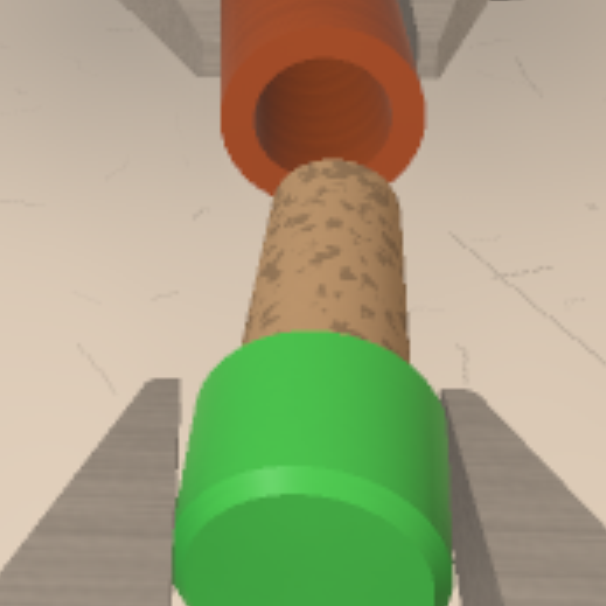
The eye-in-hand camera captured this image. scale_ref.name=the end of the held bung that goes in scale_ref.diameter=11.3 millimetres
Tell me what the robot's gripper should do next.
Tilt the held bung's tail end 6.9° right, pivoting on its leading end. Move the held bung 2.2 mm towards the camera. Then push it straight in.
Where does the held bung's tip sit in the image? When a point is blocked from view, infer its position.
(335, 213)
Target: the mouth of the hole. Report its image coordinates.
(322, 119)
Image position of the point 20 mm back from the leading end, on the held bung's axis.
(322, 396)
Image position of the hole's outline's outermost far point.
(330, 178)
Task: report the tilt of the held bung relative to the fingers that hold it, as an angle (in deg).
7.2
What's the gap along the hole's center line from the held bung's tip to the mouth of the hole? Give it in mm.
10.9 mm
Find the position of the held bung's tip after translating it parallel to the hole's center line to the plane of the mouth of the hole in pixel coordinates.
(326, 142)
